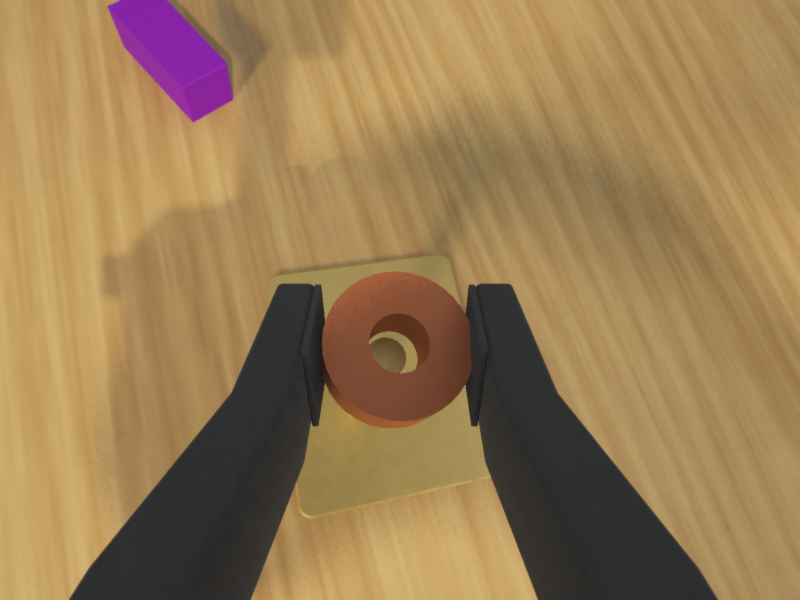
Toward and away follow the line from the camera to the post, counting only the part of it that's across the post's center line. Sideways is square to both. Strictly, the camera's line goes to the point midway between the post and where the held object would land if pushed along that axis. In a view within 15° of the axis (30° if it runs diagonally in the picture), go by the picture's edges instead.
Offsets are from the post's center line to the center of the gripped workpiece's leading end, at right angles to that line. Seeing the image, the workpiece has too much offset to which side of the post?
The right
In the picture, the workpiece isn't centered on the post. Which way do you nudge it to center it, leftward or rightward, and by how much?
Leftward, 1 mm
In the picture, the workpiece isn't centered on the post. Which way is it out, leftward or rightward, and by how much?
Rightward, 1 mm
